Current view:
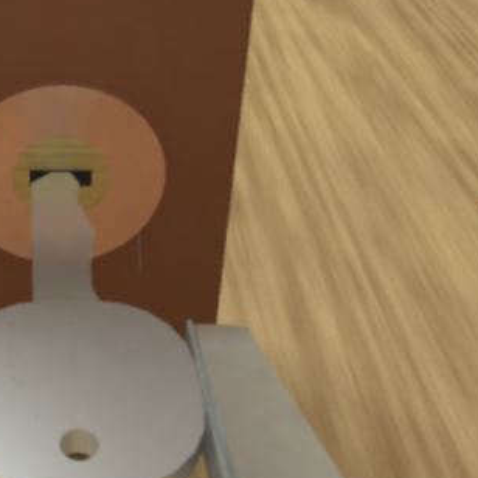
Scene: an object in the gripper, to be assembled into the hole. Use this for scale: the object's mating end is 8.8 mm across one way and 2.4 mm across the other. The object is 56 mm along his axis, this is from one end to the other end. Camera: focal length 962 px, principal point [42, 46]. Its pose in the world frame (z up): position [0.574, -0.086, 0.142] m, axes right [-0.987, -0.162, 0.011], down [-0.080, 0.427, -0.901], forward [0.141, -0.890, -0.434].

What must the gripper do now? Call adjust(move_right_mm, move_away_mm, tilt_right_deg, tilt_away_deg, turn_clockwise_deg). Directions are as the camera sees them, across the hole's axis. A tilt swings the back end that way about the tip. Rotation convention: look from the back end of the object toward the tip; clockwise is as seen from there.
adjust(0.0, 0.0, 0, 0, 0)
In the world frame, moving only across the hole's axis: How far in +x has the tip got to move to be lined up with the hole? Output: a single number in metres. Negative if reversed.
0.0000
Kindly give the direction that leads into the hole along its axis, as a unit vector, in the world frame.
[0.18, -0.98, 0.00]
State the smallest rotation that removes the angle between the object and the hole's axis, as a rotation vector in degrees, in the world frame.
[0, 0, 0]
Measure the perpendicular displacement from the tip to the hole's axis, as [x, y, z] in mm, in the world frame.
[0.0, 0.0, 0.0]
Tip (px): [60, 178]
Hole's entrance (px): [60, 178]
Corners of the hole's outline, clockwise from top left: [29, 170], [92, 169], [91, 186], [29, 186]
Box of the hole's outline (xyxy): [29, 169, 92, 186]
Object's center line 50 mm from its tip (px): [78, 451]
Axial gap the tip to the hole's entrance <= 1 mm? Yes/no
Yes
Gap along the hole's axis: 0.0002 m
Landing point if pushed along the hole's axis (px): [60, 178]
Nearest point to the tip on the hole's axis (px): [60, 178]
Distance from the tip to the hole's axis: 0.0000 m
